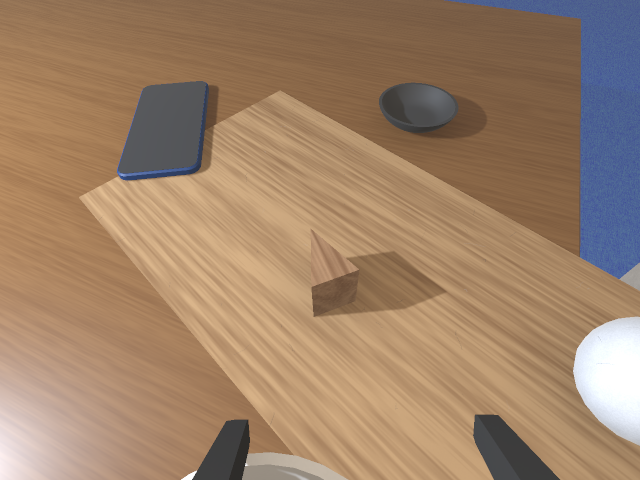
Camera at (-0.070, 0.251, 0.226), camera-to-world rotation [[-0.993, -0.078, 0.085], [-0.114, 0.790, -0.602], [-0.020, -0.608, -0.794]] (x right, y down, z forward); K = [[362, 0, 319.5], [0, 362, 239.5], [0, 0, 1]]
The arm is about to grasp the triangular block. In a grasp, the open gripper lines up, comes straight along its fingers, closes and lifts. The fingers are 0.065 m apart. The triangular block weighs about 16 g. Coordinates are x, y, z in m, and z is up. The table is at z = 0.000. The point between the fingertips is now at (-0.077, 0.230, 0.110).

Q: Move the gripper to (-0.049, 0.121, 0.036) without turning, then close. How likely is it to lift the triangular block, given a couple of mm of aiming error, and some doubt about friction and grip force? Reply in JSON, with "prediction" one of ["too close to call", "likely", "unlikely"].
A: {"prediction": "too close to call"}

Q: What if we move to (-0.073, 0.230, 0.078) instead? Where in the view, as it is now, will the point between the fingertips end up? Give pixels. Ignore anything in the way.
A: (343, 444)

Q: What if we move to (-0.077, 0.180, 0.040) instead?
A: (356, 349)

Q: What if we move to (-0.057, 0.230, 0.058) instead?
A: (301, 446)

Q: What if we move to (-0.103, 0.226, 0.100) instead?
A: (442, 430)

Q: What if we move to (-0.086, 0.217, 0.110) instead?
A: (391, 387)

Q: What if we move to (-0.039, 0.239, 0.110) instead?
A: (222, 449)
